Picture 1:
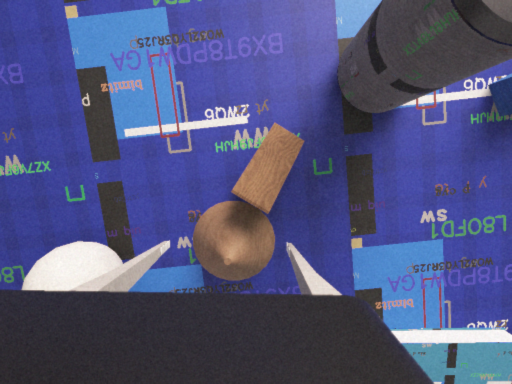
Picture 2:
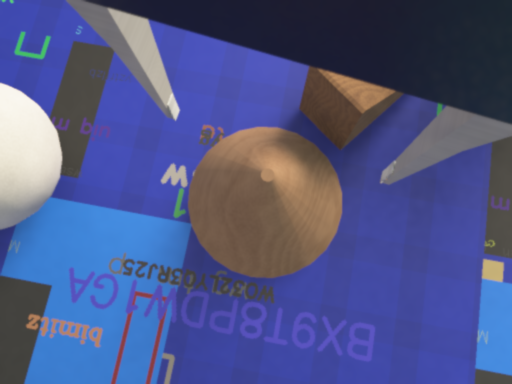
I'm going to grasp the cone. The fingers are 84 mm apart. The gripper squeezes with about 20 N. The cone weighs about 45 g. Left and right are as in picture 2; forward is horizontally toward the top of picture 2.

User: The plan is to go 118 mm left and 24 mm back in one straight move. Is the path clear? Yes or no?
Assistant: No
